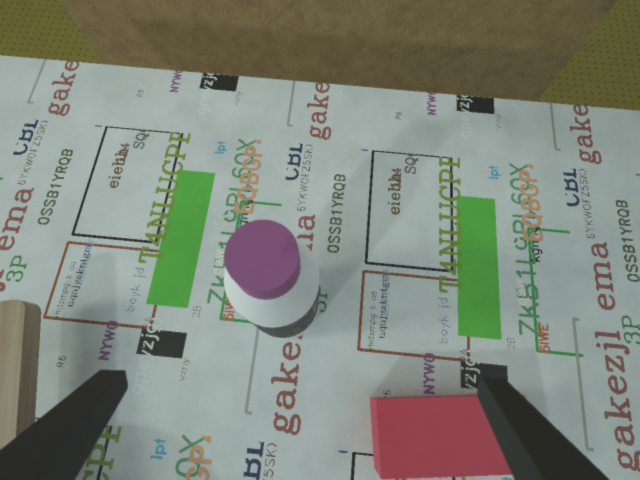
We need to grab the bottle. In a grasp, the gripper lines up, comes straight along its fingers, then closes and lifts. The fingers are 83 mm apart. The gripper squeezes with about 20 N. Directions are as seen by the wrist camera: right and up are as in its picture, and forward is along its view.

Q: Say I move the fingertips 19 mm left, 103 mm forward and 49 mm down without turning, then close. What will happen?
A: The fingers miss it, and close on air.

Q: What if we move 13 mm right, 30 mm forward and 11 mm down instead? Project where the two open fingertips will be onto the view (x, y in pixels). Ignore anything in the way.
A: (214, 380) and (480, 386)
